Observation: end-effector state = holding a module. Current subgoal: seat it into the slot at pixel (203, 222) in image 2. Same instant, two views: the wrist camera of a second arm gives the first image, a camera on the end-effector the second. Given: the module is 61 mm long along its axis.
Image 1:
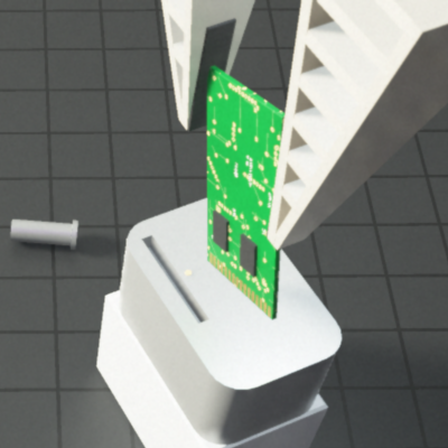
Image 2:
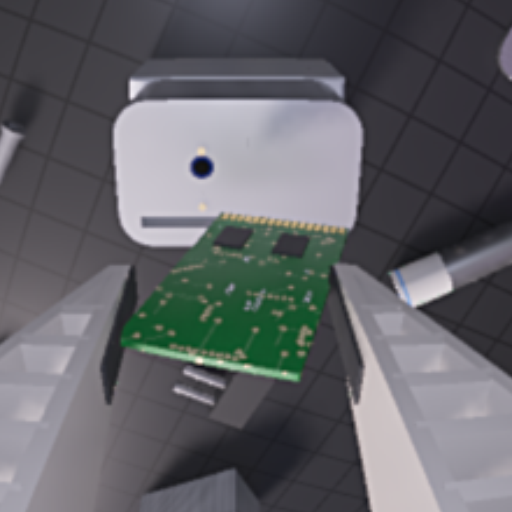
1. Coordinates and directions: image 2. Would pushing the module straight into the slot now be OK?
Not yet. Swing the module's rear end 17.5° right, pivoting on its leading end. Shift the module 22 mm left and 6 mm away from the camera. Then guide it straight in.
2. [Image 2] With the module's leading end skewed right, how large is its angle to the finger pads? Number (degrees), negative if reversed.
17.5
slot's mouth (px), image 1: x=174, y=278
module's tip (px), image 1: x=240, y=289
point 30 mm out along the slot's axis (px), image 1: x=188, y=211
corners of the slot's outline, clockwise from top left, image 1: x=141, y=238, x=152, y=234, x=209, y=319, x=198, y=323
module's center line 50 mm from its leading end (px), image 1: x=244, y=128
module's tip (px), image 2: x=283, y=222
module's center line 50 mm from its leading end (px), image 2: x=222, y=327
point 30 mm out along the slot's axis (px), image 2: x=197, y=272
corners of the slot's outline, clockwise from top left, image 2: x=140, y=216, x=265, y=215, x=265, y=228, x=141, y=228
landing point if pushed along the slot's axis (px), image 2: x=279, y=199
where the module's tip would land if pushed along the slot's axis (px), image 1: x=231, y=322
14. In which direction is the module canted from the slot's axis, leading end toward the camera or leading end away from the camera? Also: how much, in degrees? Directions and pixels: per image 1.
toward, 13.5°
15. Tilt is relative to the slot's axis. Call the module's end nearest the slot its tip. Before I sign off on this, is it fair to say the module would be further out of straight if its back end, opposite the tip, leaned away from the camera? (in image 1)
Yes
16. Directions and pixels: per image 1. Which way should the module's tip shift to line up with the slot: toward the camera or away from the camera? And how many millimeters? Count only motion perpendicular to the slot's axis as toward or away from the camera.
away, 12 mm
